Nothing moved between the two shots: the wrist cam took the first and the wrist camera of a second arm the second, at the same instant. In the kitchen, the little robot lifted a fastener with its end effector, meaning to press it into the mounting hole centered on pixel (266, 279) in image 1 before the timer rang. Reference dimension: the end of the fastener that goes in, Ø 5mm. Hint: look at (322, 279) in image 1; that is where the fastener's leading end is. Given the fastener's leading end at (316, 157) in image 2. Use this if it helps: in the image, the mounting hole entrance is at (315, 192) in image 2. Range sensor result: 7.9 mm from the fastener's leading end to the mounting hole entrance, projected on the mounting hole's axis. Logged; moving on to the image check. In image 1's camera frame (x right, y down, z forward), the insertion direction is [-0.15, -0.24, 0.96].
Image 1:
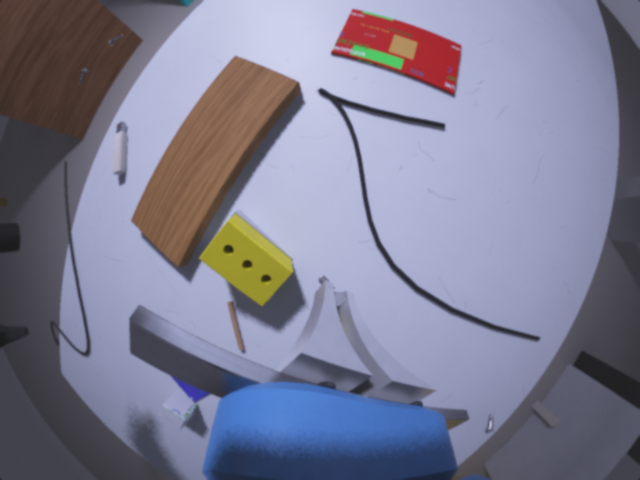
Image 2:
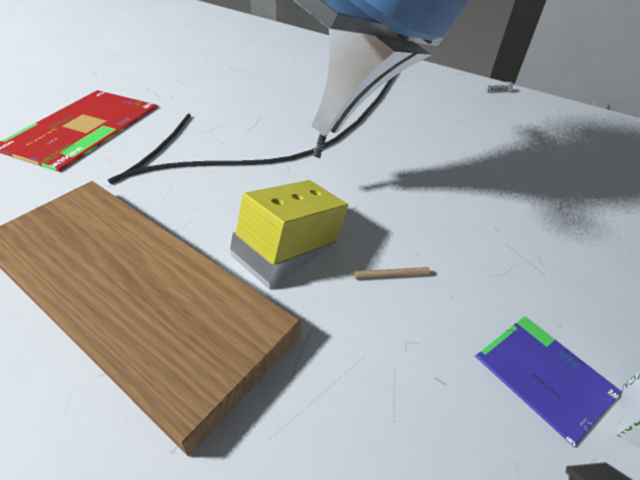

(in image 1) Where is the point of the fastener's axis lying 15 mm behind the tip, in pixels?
(331, 291)

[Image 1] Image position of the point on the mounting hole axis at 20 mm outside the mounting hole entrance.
(264, 295)

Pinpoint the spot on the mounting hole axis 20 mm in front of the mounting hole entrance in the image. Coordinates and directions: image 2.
(325, 157)

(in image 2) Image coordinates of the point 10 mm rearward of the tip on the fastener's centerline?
(321, 140)

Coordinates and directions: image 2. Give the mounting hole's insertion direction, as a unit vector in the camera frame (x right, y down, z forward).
[-0.24, 0.83, 0.51]

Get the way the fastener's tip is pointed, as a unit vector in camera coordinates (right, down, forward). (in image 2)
[-0.27, 0.89, 0.37]

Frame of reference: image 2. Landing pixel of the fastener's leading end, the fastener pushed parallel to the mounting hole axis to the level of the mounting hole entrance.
(313, 169)

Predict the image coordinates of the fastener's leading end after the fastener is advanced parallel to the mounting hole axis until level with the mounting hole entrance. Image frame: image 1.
(320, 274)

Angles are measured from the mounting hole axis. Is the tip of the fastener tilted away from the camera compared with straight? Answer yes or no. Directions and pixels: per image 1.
no

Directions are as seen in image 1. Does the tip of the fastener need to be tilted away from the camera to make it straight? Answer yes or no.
yes

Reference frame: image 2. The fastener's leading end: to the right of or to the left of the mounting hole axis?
left

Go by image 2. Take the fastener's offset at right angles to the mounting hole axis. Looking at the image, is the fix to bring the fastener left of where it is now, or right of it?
The fix is to bring it right.
